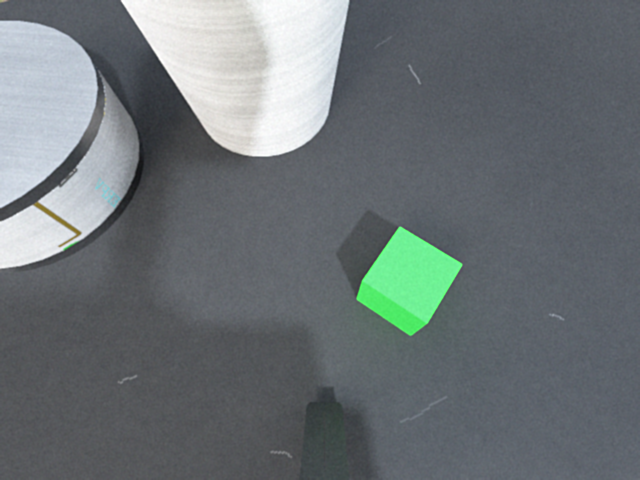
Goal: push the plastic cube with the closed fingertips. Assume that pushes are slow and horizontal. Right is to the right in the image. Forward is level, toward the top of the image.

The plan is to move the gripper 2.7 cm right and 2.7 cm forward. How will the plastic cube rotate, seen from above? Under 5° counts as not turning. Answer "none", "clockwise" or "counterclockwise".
counterclockwise

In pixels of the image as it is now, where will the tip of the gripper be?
(406, 317)
